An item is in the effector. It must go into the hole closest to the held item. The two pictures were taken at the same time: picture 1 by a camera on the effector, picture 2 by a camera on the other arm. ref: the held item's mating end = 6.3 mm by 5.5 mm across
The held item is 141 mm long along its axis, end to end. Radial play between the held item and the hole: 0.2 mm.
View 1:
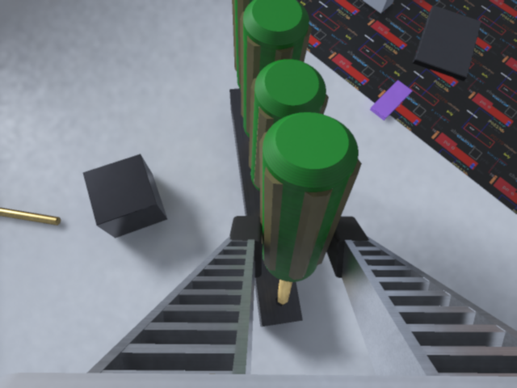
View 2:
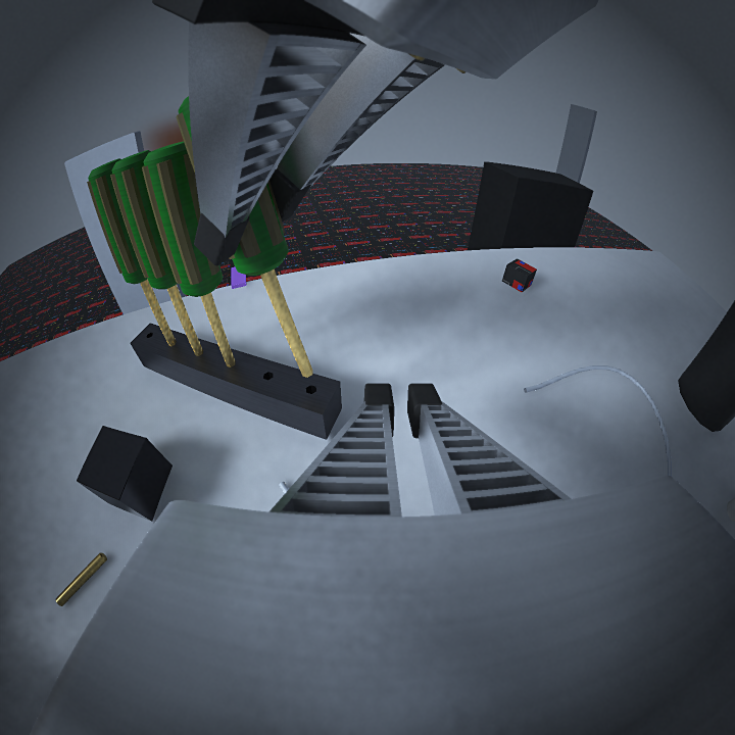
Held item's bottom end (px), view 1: [282, 299]
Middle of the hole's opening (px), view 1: [280, 300]
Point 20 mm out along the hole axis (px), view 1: [284, 298]
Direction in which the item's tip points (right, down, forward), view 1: [0.01, 0.51, 0.86]
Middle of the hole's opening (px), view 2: [311, 389]
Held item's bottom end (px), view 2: [308, 373]
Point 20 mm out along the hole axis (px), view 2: [307, 365]
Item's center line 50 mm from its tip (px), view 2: [276, 296]
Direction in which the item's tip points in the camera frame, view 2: [0.17, 0.70, 0.70]
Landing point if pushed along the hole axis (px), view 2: [310, 389]
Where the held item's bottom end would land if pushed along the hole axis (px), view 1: [280, 300]

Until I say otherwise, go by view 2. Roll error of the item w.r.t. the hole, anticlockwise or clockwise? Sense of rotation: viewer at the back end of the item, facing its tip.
Clockwise

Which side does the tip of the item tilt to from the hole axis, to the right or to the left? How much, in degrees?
Right, 10°

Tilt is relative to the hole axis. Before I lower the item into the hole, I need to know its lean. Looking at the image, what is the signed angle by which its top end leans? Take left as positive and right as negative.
10°

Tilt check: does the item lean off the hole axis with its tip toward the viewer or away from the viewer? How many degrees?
Toward, 5°

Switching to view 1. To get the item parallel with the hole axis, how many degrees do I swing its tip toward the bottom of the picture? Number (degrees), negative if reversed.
-11

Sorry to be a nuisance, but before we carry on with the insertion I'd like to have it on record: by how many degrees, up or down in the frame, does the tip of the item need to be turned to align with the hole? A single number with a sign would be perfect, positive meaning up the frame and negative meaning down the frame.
+11°
